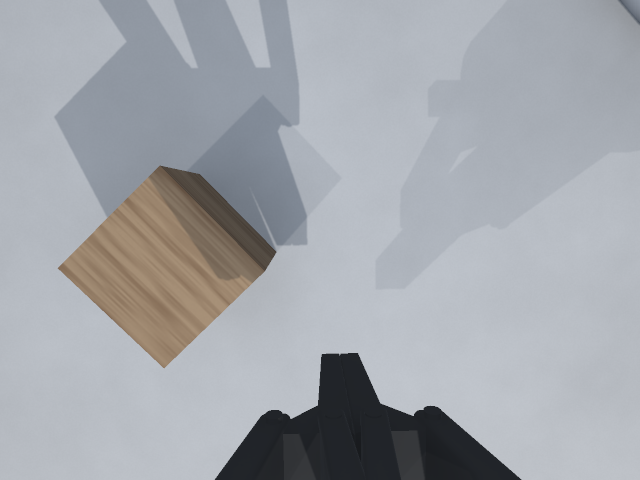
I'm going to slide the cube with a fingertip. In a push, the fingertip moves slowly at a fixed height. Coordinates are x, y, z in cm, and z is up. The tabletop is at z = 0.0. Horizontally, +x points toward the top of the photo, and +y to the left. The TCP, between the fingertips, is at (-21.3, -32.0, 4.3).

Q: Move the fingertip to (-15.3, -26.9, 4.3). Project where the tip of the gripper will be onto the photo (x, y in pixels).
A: (199, 210)

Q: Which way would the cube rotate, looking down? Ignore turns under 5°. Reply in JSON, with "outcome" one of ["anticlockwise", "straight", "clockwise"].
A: {"outcome": "anticlockwise"}

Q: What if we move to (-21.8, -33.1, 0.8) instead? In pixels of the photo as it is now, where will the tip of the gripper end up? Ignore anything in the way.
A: (357, 350)
